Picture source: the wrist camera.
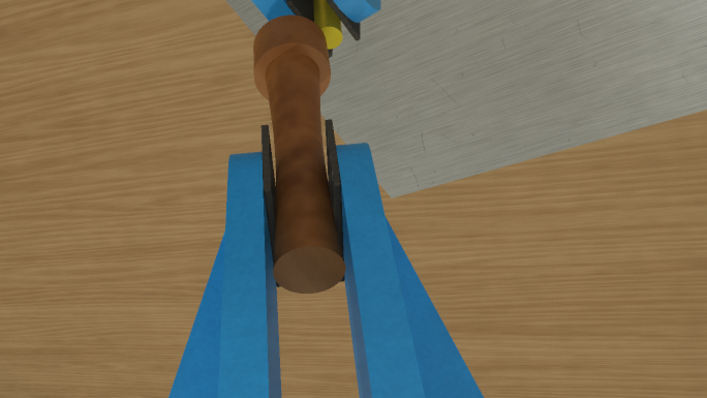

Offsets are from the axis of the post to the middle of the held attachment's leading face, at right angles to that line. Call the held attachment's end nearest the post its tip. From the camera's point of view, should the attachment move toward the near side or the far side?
Toward the near side.
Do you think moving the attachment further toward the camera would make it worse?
No
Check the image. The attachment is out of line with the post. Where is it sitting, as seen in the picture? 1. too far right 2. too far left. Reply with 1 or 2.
2
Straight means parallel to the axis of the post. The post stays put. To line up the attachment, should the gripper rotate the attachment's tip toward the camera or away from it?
Rotate the tip 4° toward the camera.
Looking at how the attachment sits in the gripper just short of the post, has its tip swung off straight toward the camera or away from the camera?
Its tip has swung 4° away from the camera.
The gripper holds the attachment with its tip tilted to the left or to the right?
The tip is tilted to the left.
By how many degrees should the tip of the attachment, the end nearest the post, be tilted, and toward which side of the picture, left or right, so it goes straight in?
2° to the right
